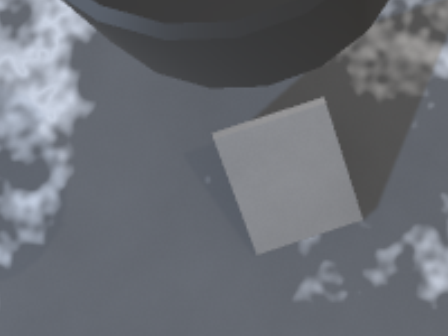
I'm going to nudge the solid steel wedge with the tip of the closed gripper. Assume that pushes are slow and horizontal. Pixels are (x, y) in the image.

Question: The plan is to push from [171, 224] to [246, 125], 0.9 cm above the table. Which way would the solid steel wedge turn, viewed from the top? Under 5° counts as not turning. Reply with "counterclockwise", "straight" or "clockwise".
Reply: clockwise

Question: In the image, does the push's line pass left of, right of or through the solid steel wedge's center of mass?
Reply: Left of it

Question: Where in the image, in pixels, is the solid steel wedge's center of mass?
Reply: [286, 163]

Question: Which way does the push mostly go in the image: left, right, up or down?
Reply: up
